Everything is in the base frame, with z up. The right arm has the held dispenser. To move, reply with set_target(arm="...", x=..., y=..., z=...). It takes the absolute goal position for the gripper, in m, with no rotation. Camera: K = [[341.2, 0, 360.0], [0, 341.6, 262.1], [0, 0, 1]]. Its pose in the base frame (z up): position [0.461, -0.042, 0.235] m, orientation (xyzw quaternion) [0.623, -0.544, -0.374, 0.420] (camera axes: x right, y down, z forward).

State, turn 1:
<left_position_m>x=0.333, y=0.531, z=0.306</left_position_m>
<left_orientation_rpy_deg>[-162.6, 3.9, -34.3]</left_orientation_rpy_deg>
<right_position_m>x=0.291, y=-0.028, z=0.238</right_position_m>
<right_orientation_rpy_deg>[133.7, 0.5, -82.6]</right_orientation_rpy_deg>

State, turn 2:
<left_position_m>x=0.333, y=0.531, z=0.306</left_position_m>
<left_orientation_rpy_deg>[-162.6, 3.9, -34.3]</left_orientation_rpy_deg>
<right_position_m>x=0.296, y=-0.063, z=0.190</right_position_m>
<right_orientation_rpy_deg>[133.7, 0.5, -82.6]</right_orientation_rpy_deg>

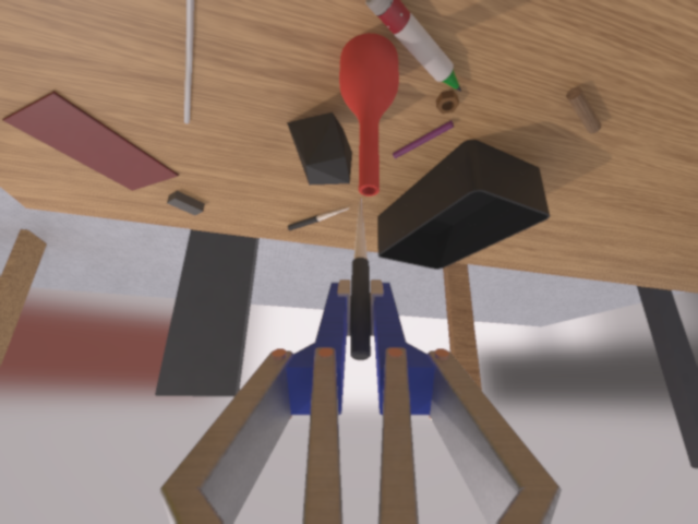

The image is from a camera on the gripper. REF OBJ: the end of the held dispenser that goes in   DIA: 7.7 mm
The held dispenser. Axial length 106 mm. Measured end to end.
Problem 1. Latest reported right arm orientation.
[133.7, 0.5, -82.6]

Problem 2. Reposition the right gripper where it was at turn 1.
set_target(arm="right", x=0.291, y=-0.028, z=0.238)

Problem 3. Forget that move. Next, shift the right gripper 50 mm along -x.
set_target(arm="right", x=0.246, y=-0.063, z=0.190)

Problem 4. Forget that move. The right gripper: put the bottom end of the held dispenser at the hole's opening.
set_target(arm="right", x=0.302, y=-0.068, z=0.188)
